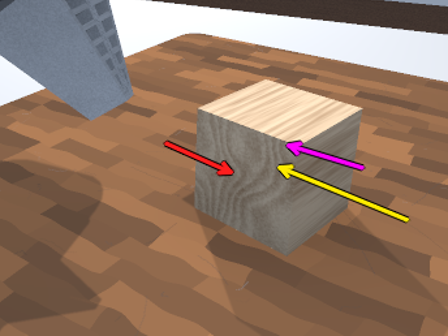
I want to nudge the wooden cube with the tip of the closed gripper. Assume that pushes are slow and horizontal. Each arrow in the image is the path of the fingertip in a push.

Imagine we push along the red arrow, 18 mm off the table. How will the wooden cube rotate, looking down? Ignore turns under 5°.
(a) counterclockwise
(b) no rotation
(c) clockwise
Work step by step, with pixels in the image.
The push goes from (166, 143) to (230, 172).
In the image, it goes mostly right.
The center of mass is at (275, 159). Projected to the push's height, it's at (273, 177).
The push's line passes below the center of mass.
Pushing right, below the center of mass, turns it counterclockwise.
Answer: a
